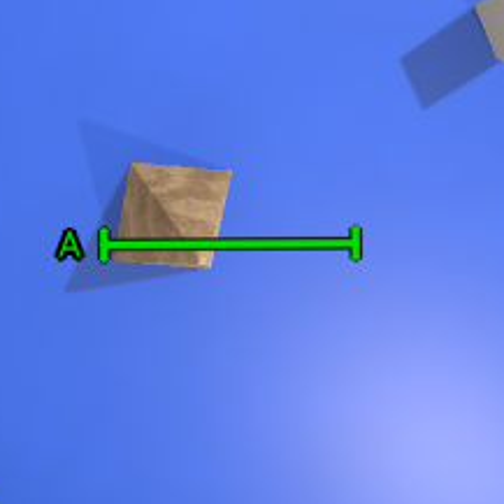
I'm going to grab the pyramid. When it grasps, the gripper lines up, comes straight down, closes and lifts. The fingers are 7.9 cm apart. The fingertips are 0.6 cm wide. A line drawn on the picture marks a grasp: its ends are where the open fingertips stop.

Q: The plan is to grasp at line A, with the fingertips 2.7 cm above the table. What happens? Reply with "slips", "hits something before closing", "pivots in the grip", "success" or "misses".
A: success
